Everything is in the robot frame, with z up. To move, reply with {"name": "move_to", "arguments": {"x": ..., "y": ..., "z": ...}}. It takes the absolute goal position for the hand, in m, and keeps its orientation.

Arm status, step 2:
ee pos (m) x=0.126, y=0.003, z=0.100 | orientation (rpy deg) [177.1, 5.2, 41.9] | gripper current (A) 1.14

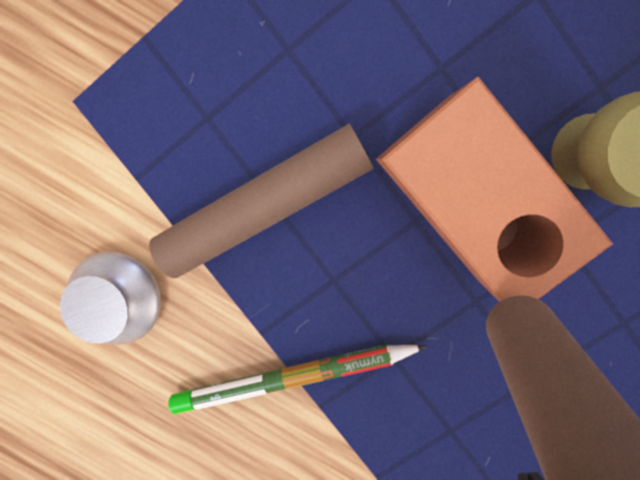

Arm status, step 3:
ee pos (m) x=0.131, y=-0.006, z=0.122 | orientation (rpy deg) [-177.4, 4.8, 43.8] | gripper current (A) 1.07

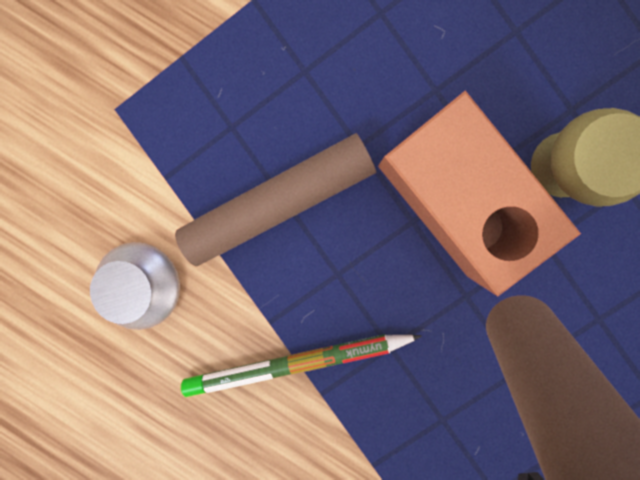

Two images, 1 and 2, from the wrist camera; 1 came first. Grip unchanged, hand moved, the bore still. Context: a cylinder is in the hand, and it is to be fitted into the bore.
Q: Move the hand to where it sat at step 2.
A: {"name": "move_to", "arguments": {"x": 0.126, "y": 0.003, "z": 0.100}}
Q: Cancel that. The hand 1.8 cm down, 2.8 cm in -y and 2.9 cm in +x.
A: {"name": "move_to", "arguments": {"x": 0.160, "y": -0.034, "z": 0.104}}
